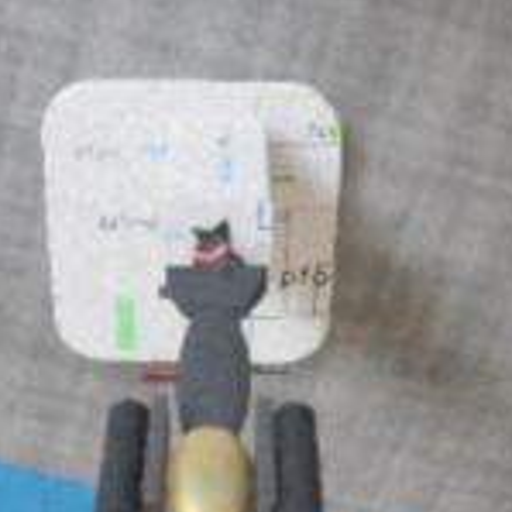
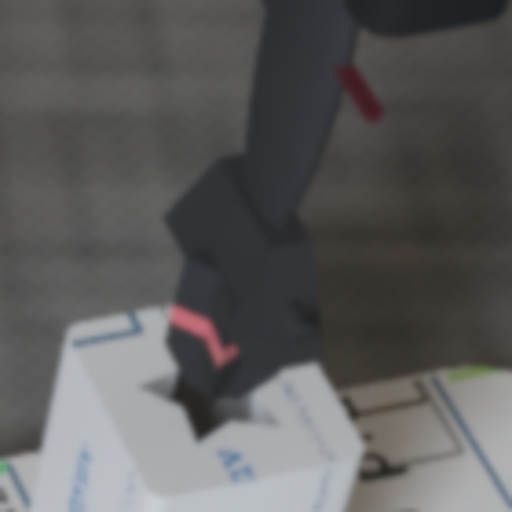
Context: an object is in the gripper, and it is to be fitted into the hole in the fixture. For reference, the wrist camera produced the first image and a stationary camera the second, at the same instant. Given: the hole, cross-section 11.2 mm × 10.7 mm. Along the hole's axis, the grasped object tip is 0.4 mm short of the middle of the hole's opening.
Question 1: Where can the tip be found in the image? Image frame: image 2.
[214, 386]
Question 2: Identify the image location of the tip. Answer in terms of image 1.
[216, 245]
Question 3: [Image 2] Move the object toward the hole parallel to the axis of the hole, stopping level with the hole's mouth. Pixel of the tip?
[214, 390]
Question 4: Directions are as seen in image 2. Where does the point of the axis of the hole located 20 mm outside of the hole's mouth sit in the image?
[263, 204]
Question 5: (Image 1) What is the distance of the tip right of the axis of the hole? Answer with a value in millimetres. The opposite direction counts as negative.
0.0
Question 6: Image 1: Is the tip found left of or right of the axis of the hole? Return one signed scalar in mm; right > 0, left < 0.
0.0
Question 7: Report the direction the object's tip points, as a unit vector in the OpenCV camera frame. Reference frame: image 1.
[0.03, -0.39, 0.92]
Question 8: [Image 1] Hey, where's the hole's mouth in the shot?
[216, 244]
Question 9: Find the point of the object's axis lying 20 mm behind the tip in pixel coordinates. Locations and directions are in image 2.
[264, 200]
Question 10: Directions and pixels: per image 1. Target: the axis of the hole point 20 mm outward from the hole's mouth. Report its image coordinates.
[215, 309]
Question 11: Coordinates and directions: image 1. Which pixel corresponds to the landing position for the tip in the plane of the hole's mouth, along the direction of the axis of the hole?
[216, 244]
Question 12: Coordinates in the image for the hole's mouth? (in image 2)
[214, 390]
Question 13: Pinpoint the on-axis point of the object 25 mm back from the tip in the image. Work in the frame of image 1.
[214, 329]
